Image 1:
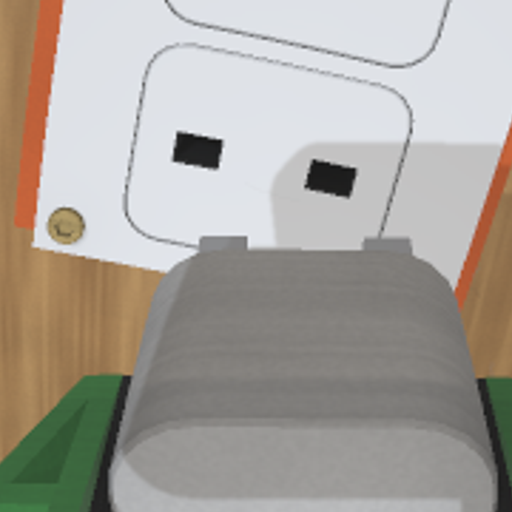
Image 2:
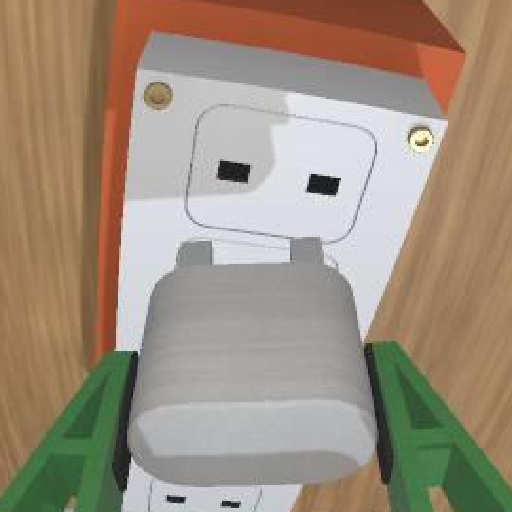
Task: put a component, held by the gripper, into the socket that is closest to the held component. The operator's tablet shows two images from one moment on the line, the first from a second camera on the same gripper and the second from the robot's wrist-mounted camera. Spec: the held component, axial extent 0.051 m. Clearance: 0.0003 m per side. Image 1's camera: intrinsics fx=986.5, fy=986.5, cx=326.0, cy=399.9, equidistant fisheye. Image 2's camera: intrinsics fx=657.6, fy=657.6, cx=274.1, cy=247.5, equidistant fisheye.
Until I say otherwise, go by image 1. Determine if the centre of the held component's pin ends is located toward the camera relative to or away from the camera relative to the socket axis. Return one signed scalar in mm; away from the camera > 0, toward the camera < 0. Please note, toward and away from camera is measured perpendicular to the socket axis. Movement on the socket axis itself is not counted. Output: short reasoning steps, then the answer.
Image 1: tip at [305, 247], socket at [264, 164]
Image 2: tip at [251, 246], socket at [279, 178]
Let g be the gap along the axis, d the offset away from image 1's camera, and s the offset to the right in image 1
s ≈ 7.0 mm
In image 1 it looks 10.5 mm out along the axis: 0.35 g + 0.93 d - 0.06 s = 10.5
In image 2 it looks 13.2 mm out along the axis: 0.53 g - 0.84 d - 0.11 s = 13.2
Solving: g = 28.2 mm, d = 1.1 mm
=> 1.1

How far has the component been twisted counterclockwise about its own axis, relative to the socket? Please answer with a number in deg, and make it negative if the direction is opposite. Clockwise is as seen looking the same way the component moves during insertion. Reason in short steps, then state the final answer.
Across its tip, its midline runs from [201, 247] to [408, 249]
Matched to the socket, that would run from [202, 227] to [405, 268]
So it's rolled about 12° counterclockwise
=> 12

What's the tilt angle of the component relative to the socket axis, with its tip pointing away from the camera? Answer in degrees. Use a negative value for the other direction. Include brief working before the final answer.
If it were straight, the component would be seen about 25° from end-on
It's seen about 28° from end-on
Its back end leans 28 - 25 = 3° away from the camera, so its tip points toward the camera
=> -3

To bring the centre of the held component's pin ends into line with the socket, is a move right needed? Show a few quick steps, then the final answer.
Tip at [305, 247], socket at [264, 164]
Gap along the axis ≈ 28.1 mm
Pushed straight in, it lands at [307, 173]
Its miss has a component of 43.3 px right
Scale that way ≈ 6.21 px/mm
Offset = 43.3 / 6.21 = 7.0 mm
=> no
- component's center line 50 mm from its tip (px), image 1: [303, 497]
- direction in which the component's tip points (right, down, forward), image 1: [-0.01, -0.60, 0.80]
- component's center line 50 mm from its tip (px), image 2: [252, 442]
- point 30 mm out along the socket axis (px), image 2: [285, 256]
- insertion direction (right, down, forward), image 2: [-0.04, -0.61, 0.79]
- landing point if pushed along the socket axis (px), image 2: [250, 174]

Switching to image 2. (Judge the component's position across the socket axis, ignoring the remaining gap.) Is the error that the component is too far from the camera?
No

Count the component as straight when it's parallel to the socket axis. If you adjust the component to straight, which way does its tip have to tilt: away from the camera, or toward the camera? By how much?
Toward the camera, 2 degrees

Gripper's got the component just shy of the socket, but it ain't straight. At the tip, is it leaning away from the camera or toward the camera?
Away

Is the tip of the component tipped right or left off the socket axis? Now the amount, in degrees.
0 degrees
